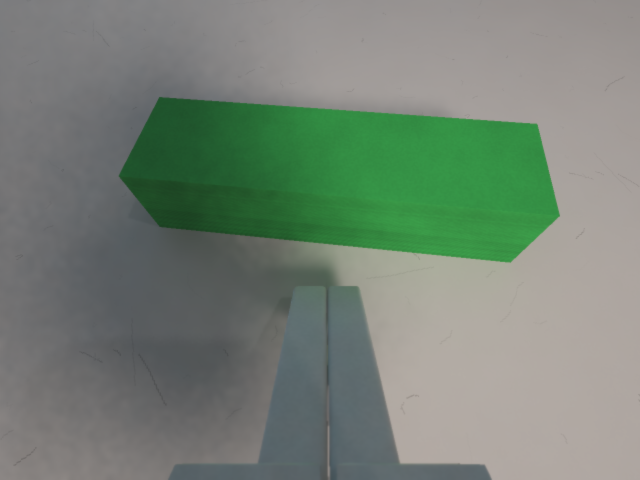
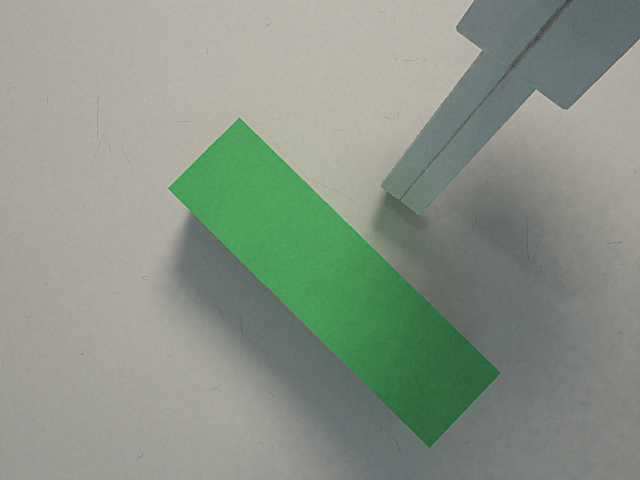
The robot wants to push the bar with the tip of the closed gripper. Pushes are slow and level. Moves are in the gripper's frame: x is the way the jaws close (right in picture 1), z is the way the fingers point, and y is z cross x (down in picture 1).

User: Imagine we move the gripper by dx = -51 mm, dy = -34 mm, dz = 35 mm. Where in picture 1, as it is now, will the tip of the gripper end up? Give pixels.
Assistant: (194, 187)

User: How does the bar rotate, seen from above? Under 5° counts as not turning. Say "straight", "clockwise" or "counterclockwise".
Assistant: clockwise

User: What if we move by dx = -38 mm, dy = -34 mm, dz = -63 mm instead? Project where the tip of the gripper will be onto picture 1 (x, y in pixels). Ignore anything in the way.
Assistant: (8, 302)
